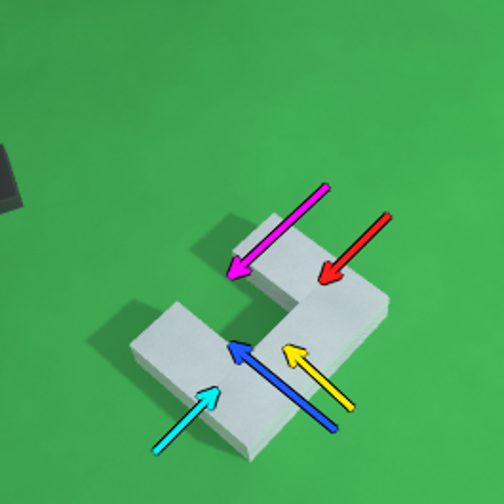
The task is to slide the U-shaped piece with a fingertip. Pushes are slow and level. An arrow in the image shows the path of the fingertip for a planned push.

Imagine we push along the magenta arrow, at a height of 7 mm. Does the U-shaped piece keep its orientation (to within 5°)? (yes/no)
no
